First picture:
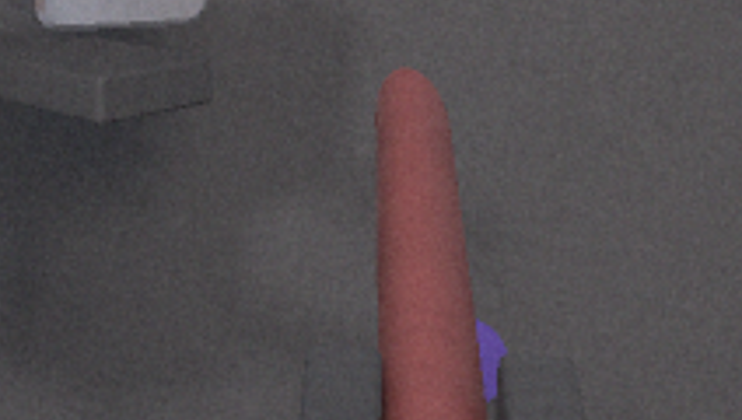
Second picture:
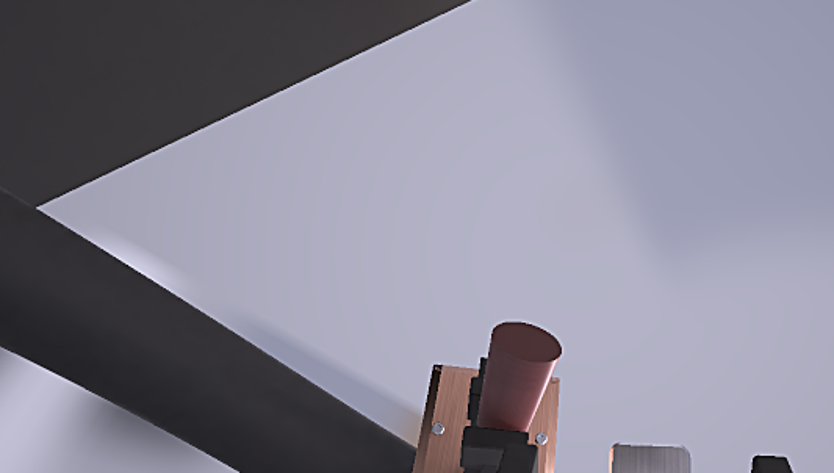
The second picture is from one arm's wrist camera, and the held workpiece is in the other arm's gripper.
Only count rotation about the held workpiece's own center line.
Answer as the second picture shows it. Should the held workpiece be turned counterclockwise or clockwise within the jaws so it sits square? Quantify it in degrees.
12° counterclockwise
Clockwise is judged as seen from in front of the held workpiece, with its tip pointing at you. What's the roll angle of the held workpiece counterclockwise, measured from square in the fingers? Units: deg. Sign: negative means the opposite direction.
-12
